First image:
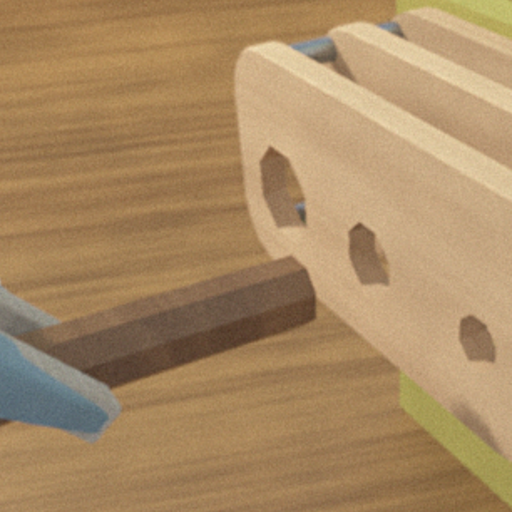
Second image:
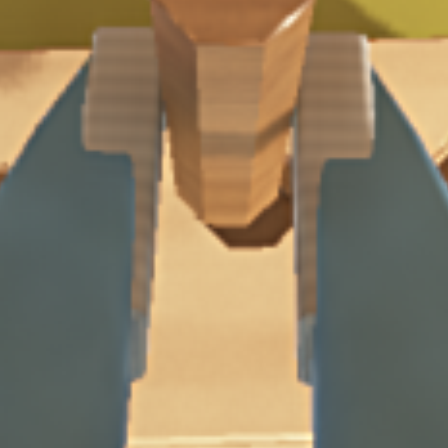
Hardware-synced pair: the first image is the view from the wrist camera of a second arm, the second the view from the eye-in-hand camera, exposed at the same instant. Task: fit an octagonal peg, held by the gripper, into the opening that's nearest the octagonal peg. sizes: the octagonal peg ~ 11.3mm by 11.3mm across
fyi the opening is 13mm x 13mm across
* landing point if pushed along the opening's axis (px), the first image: (377, 262)
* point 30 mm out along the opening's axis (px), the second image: (254, 134)
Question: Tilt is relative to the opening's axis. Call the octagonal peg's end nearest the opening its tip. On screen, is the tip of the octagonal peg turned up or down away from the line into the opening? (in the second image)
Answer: up
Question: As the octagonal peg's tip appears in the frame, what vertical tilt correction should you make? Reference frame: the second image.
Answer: Tip tilted down
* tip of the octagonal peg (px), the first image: (300, 289)
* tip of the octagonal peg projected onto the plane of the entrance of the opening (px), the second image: (226, 200)
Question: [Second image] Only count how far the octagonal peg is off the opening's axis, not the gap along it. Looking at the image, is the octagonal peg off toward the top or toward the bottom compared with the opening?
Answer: It's off toward the bottom of the image.
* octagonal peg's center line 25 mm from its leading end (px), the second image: (228, 130)
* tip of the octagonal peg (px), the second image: (227, 173)
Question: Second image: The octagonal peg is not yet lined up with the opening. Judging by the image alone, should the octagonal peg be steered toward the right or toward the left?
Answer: Toward the right
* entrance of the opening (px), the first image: (368, 260)
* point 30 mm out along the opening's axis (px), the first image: (213, 314)
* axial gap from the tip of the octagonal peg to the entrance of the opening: 15.3 mm
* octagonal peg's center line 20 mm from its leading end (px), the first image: (189, 324)
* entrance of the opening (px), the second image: (249, 192)
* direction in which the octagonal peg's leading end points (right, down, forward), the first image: [0.84, -0.31, 0.45]
